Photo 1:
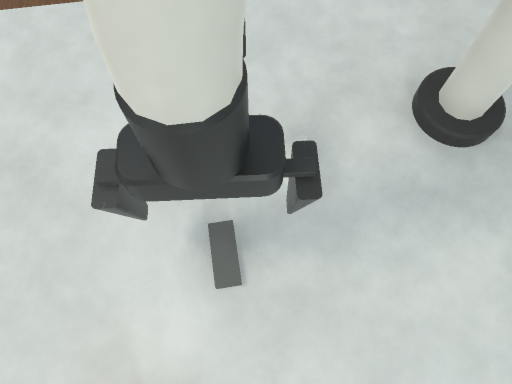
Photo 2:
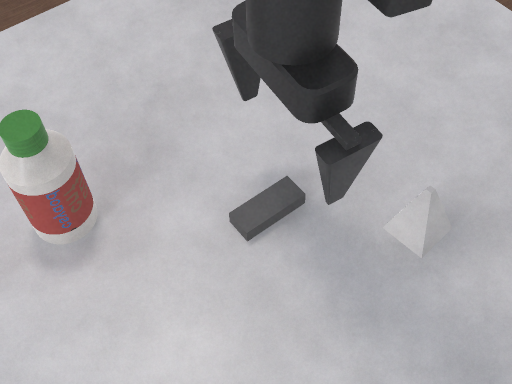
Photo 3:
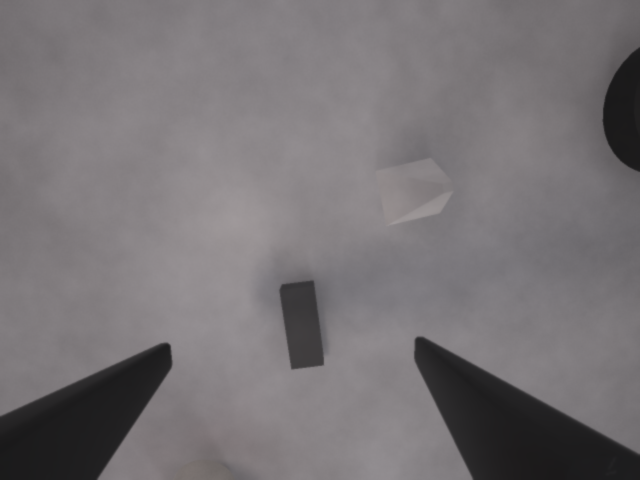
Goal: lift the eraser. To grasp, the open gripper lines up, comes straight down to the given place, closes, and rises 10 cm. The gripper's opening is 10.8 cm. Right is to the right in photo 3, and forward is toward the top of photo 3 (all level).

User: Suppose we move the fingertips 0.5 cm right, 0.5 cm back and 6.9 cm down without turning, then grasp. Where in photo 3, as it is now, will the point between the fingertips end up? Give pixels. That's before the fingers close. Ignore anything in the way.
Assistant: (308, 302)

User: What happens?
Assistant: It's held firmly, and lifts cleanly.

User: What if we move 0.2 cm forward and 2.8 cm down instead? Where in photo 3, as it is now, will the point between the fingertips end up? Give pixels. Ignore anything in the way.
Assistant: (298, 318)
